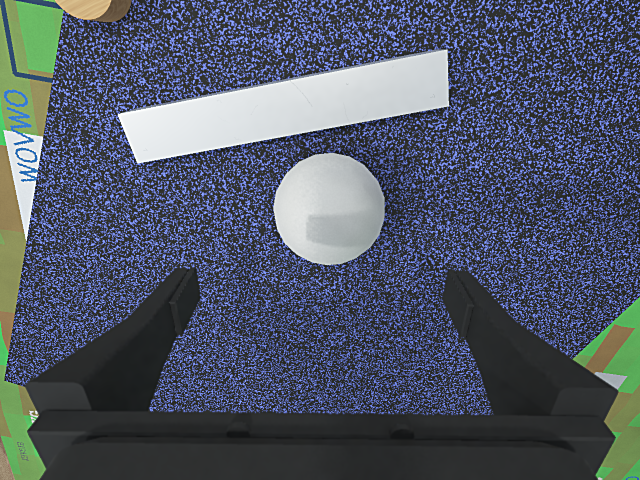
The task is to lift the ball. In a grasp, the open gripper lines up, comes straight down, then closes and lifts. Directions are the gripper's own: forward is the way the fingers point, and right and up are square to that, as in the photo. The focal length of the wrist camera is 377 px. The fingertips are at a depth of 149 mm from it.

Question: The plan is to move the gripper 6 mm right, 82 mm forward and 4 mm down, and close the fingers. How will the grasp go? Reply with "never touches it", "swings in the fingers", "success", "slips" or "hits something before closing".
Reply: success
